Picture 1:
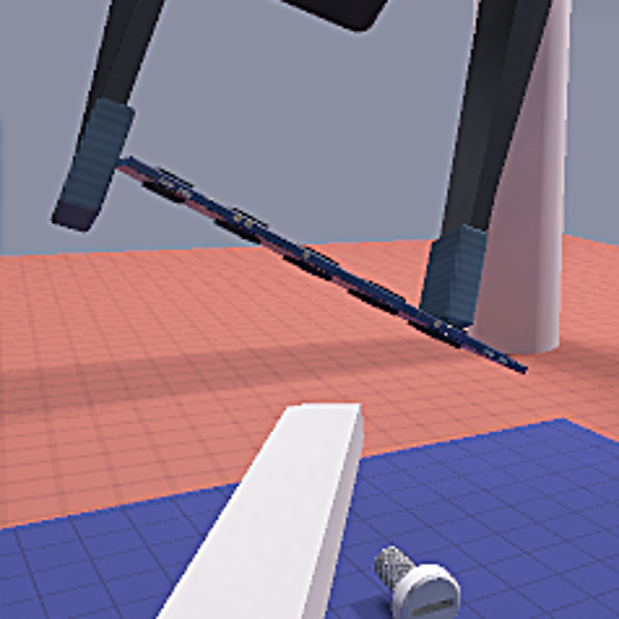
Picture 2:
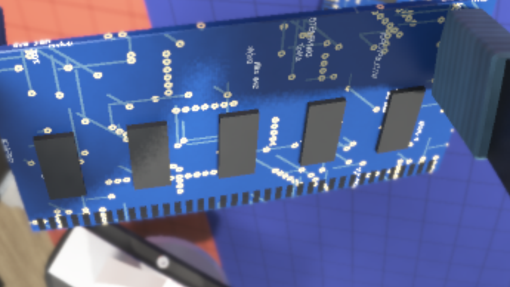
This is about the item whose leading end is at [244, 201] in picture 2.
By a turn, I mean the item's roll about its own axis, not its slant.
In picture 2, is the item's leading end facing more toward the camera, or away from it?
away
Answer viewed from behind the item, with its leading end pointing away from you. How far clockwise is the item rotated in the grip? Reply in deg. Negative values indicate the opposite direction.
-10
